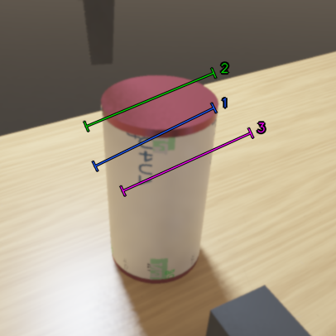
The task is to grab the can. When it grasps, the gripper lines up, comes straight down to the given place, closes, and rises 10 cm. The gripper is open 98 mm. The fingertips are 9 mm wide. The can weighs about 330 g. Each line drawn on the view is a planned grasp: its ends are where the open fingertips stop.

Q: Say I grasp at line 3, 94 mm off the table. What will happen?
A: It slips out as the fingers close.
